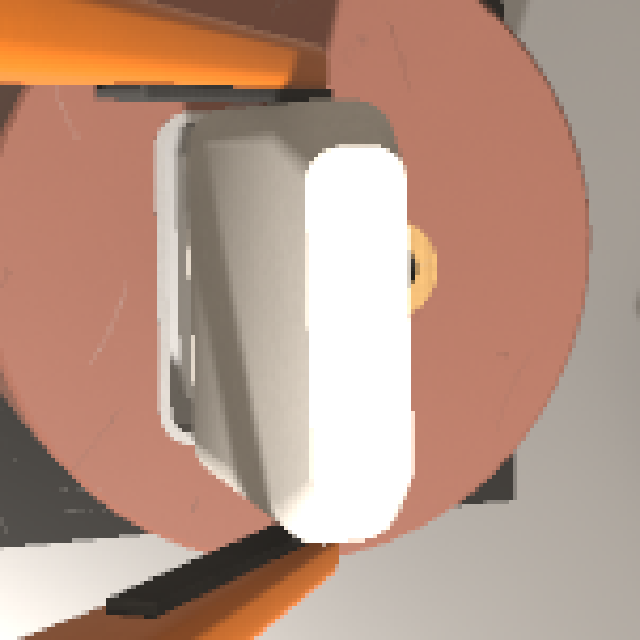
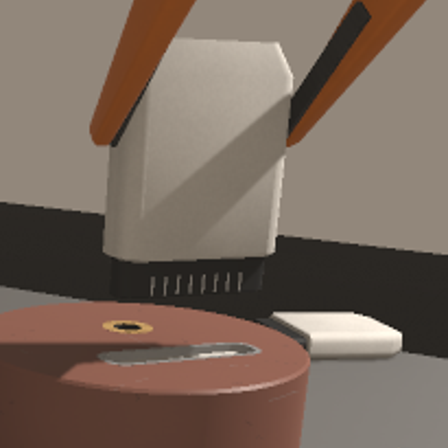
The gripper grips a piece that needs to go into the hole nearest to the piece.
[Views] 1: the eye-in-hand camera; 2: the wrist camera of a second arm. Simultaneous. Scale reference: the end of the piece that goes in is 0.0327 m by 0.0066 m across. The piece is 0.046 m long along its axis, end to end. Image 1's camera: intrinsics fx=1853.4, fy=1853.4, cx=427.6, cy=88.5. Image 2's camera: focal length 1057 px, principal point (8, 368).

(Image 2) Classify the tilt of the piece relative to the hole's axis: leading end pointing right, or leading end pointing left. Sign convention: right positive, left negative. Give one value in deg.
0
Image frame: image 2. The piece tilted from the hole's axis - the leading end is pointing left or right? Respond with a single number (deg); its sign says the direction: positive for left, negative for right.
0
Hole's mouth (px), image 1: (200, 278)
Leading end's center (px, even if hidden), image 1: (225, 285)
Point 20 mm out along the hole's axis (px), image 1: (243, 291)
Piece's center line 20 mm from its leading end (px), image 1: (275, 300)
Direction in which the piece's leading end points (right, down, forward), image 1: [-0.32, 0.03, 0.95]
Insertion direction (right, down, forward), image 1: [-0.32, 0.03, 0.95]
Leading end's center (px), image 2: (186, 291)
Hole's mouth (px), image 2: (181, 353)
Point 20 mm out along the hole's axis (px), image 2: (189, 252)
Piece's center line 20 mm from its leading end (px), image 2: (195, 187)
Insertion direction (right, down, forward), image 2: [-0.04, 0.96, 0.28]
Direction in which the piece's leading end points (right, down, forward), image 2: [-0.04, 0.96, 0.28]
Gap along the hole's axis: 12.3 mm
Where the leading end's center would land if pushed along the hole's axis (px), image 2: (181, 353)
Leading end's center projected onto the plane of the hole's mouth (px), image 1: (200, 278)
